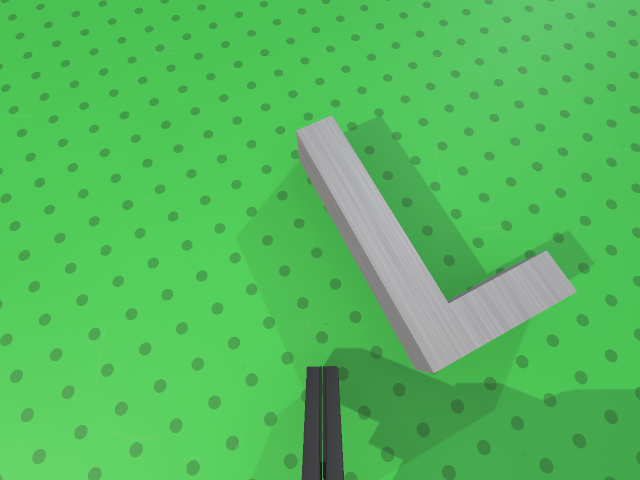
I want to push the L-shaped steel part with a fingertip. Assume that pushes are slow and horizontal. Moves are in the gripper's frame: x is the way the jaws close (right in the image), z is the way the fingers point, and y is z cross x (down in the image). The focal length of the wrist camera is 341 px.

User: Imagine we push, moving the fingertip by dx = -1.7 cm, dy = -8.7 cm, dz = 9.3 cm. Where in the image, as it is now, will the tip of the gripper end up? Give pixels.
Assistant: [284, 83]

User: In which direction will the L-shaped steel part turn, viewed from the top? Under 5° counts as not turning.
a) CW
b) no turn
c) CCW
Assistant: b
